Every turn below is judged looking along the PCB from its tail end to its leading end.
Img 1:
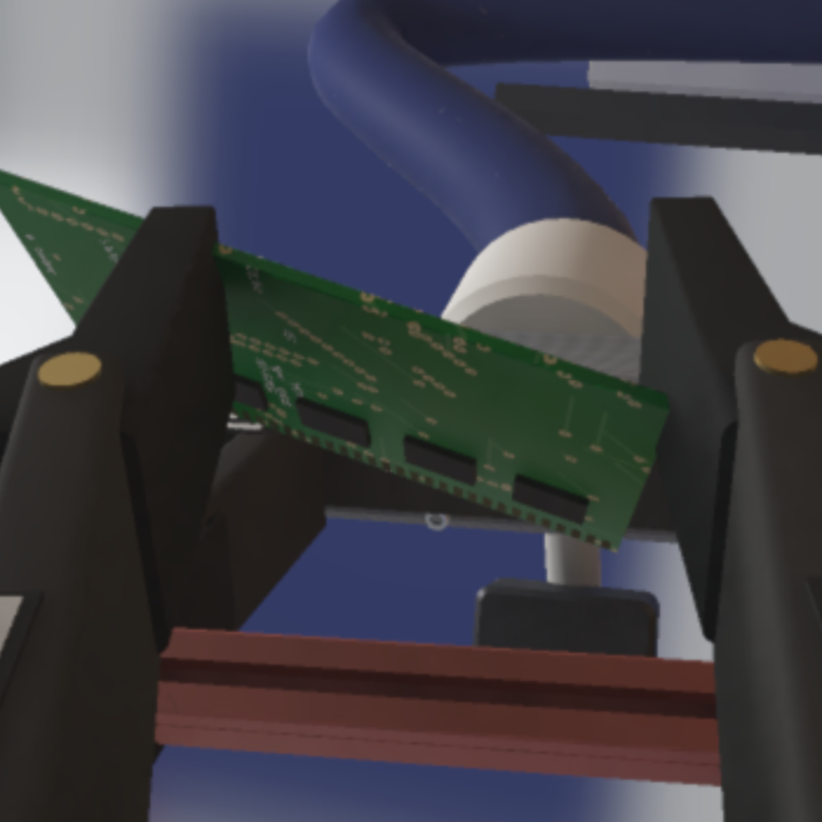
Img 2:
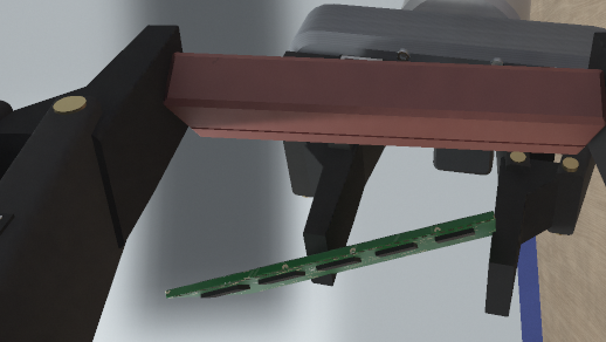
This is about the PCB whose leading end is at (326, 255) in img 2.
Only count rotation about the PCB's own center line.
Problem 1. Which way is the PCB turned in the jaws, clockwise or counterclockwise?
clockwise

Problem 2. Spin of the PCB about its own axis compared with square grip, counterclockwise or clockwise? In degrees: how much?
clockwise, 21°
